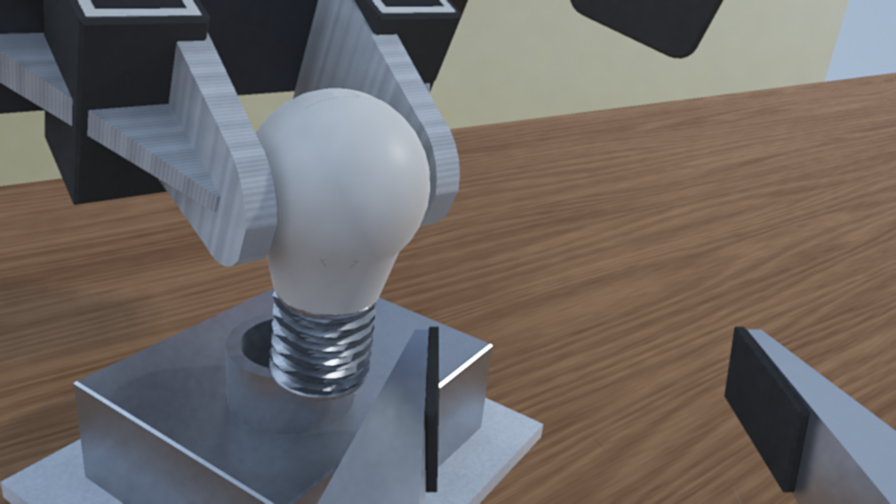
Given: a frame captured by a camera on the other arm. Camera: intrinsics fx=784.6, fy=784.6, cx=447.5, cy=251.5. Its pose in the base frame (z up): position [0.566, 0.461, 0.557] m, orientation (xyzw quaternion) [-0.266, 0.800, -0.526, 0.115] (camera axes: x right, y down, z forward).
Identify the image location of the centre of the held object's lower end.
(319, 371)
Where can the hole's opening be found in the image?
(292, 342)
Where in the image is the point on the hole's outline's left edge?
(240, 342)
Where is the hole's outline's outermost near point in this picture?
(290, 370)
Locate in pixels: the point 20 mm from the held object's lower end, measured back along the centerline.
(329, 269)
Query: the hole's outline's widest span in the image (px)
103
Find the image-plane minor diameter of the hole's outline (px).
54
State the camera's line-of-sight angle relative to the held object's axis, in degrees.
53
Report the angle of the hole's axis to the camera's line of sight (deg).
58
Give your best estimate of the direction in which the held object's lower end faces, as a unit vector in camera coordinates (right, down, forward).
[-0.16, 0.87, 0.46]
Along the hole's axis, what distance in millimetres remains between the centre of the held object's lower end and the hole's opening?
1 mm
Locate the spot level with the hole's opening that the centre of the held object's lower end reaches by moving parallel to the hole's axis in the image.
(318, 374)
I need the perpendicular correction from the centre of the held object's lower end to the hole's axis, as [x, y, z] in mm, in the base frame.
[10.4, -4.6, 0.0]
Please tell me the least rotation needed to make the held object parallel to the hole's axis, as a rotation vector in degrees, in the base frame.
[0, 4, 0]
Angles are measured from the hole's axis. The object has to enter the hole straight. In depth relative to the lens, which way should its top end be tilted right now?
Away from the lens
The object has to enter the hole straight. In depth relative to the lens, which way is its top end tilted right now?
Toward the lens
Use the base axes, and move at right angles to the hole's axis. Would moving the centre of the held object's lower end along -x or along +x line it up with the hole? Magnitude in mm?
10 mm +x
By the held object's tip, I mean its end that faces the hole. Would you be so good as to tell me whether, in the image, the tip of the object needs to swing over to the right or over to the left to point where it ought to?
It needs to swing 3° over to the right.
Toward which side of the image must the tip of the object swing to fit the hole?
Right
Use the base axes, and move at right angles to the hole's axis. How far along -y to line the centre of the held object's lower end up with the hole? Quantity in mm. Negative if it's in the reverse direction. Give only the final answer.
5
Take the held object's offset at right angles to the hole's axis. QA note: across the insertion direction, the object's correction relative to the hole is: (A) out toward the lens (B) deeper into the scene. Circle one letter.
B
